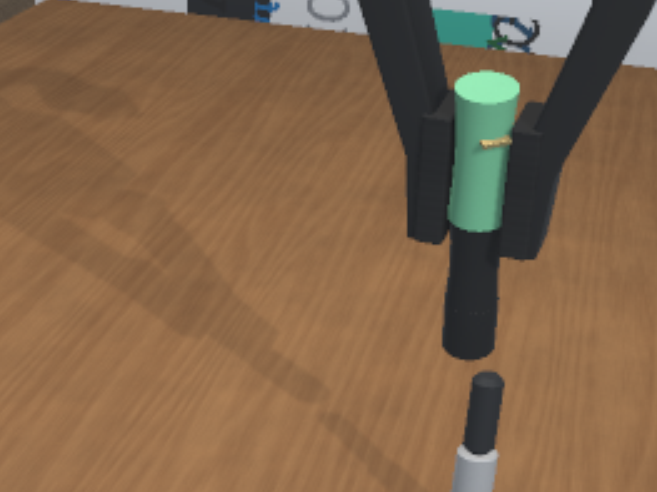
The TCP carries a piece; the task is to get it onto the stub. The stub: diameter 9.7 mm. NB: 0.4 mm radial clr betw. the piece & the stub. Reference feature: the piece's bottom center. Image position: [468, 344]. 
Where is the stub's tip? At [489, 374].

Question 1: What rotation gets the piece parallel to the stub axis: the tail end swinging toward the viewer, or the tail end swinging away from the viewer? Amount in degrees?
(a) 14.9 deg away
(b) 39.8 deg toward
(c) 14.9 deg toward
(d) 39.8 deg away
a
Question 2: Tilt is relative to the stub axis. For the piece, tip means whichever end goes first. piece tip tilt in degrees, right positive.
2.8
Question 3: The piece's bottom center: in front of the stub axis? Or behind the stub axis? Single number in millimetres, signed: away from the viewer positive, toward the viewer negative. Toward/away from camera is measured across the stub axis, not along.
14.7
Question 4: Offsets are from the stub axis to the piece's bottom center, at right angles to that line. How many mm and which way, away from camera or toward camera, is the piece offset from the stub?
14.7 mm away from the camera.
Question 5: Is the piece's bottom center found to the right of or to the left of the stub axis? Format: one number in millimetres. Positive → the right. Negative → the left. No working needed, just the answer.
-7.5
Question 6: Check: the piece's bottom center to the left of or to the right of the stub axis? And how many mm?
Left, 7.5 mm
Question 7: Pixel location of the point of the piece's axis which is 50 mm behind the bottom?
[478, 203]
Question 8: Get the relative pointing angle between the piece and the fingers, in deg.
5.8 deg
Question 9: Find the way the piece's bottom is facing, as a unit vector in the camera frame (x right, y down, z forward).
[0.03, 0.72, 0.69]
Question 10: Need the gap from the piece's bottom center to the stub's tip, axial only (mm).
2.4 mm
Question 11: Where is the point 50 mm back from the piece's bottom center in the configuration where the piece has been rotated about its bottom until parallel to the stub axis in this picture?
[490, 185]
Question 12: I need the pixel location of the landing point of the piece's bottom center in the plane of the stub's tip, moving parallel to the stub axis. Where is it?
[467, 351]
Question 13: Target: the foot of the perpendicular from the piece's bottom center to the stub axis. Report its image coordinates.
[490, 367]
